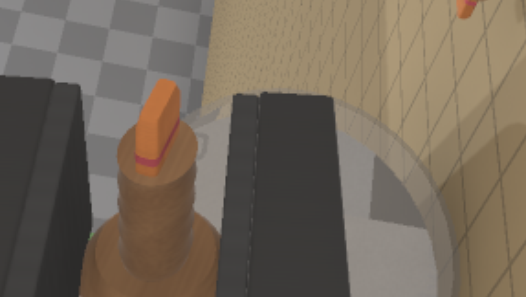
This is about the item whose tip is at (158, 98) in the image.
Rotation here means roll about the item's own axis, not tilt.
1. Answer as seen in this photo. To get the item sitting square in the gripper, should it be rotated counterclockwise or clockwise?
counterclockwise
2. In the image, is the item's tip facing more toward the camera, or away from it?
toward
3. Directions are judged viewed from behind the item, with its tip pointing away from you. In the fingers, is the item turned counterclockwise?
yes
